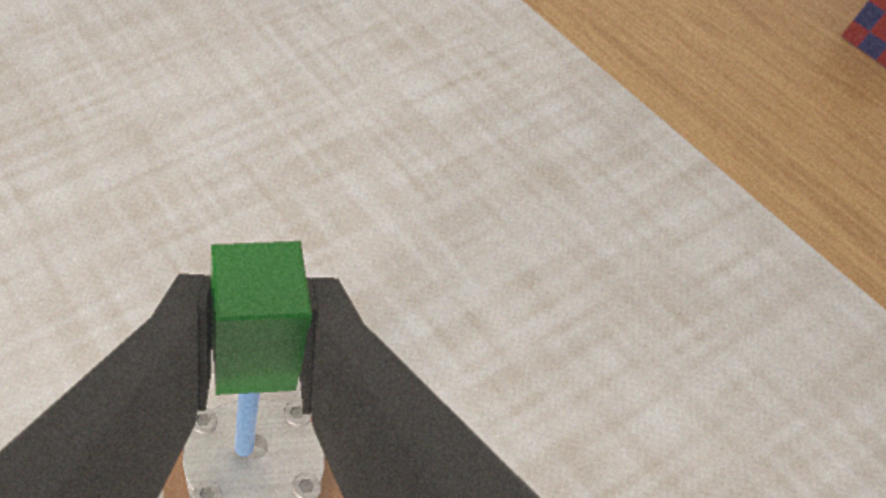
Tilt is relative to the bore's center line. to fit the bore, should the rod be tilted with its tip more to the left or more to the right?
right

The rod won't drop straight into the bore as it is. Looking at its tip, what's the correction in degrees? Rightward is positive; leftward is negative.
+3°

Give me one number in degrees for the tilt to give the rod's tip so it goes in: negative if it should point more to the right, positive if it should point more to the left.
-3°

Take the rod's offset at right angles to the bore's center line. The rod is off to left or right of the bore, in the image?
Left

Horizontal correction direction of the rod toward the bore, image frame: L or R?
R

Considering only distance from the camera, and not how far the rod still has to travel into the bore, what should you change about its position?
Move it farther from the camera
